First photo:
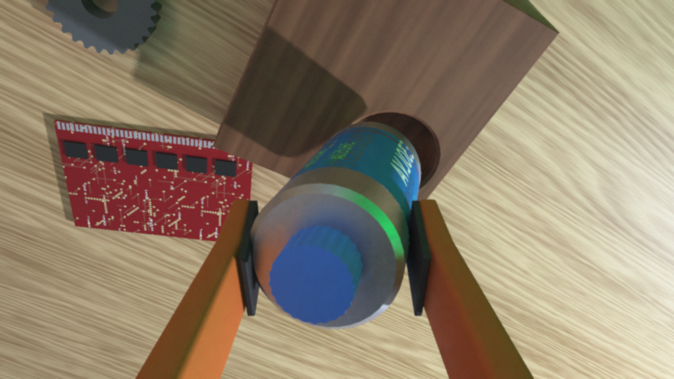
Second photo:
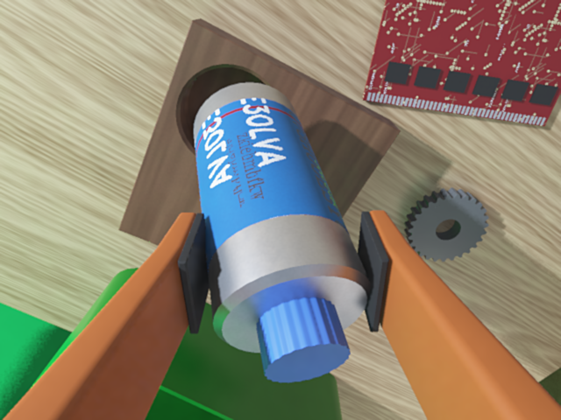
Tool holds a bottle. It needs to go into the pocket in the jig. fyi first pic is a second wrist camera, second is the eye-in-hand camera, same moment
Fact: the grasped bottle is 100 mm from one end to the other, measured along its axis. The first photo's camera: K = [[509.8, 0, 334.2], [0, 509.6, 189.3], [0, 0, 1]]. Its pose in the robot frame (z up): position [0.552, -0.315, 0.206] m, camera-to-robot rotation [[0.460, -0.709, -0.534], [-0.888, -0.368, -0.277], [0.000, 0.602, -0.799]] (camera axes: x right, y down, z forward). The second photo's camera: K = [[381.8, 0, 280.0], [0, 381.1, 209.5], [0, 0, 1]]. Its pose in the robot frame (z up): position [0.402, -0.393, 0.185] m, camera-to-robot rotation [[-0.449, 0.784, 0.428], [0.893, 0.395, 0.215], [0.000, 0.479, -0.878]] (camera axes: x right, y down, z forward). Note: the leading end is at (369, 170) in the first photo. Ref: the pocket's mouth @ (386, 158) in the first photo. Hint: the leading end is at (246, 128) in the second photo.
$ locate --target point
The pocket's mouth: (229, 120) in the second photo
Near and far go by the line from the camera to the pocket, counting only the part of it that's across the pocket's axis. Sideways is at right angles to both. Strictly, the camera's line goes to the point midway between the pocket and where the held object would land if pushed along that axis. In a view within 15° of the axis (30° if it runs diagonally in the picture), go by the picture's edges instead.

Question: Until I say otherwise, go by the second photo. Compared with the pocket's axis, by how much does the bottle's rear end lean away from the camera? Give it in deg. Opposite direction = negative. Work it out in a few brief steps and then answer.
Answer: Leading end at (246, 128)
50 mm back along its center line: (268, 215)
If it were straight, that would be at (232, 176)
The difference has a component of 29.6 px away from the camera
At about 2.86 px/mm, that's 29.6 / 2.86 = 10.3 mm
Its rear end leans asin(10.3 / 50) = 12° that way, so its leading end points towards the camera
Final answer: 12
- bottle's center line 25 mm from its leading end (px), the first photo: (360, 189)
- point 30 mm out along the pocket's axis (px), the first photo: (393, 200)
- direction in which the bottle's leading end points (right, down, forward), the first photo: [0.21, -0.31, 0.93]
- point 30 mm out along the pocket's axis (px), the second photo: (220, 142)
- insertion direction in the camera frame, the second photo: [0.00, -0.48, 0.88]
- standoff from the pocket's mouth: 10.3 mm
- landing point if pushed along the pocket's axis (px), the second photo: (247, 121)
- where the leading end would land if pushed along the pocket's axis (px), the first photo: (368, 157)
